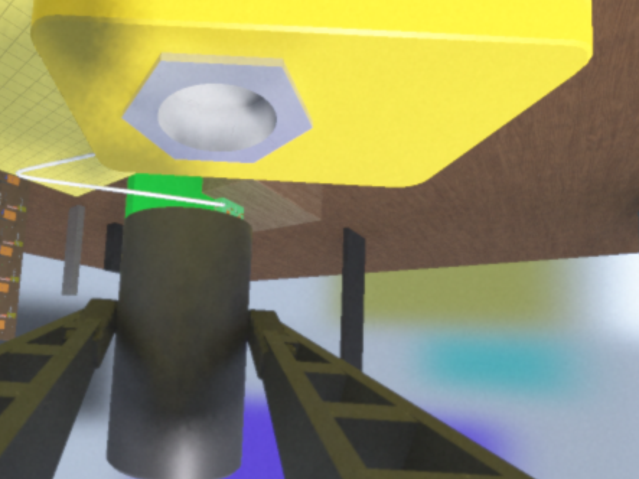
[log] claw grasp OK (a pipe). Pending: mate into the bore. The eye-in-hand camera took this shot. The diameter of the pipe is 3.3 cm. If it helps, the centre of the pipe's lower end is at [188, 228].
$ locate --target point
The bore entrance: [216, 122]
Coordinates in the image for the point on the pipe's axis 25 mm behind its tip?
[182, 325]
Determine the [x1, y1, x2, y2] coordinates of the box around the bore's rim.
[157, 83, 276, 151]
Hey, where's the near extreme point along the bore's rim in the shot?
[221, 83]
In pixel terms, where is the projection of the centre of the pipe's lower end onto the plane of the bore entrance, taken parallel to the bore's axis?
[196, 105]
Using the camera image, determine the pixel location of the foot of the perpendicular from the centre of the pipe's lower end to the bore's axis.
[209, 237]
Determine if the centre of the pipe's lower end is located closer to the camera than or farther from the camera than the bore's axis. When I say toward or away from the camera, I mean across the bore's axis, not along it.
Closer
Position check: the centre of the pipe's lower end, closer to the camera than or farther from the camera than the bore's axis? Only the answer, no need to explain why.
Closer
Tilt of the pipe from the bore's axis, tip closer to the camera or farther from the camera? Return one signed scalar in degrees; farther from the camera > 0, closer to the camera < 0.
0
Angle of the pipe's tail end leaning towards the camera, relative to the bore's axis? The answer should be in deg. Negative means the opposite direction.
0
